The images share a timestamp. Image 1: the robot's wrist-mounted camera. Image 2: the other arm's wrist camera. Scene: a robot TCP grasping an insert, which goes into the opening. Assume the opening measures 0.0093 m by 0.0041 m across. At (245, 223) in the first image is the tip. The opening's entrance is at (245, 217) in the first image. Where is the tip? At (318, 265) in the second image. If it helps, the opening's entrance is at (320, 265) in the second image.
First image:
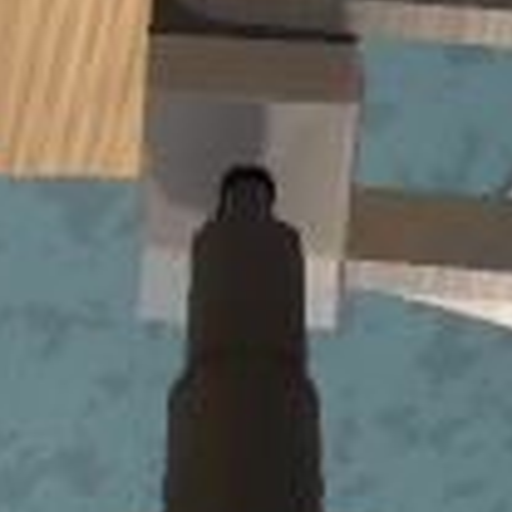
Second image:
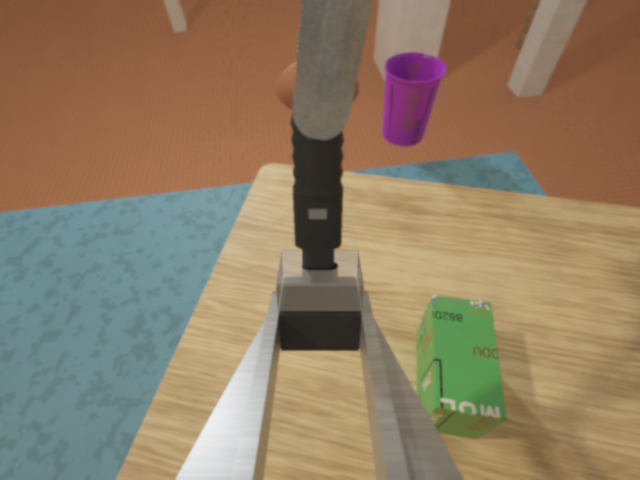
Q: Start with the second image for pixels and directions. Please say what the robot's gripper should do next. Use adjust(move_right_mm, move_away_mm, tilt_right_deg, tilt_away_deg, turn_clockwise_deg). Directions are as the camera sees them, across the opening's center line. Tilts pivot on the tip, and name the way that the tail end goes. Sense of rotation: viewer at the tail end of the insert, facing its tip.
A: adjust(0.4, 0.0, 0, 0, 0)
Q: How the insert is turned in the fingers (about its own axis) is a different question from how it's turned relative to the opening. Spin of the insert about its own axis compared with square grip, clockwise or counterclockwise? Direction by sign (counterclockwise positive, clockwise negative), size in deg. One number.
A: -3
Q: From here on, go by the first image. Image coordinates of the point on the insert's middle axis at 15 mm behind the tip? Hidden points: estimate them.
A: (244, 352)
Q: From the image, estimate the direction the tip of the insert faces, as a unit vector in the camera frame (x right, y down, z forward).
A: [0.00, -0.60, 0.80]
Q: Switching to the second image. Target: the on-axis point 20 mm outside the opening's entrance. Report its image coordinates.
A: (320, 193)
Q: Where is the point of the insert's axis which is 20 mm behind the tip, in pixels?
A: (317, 192)
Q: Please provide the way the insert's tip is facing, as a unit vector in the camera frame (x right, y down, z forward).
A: [0.00, 0.86, 0.51]
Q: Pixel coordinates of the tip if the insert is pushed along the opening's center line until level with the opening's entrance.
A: (318, 265)
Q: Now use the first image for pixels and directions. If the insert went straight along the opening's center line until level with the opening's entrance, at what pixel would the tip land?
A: (245, 221)
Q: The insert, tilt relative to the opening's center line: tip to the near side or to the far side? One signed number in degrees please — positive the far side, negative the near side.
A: 0
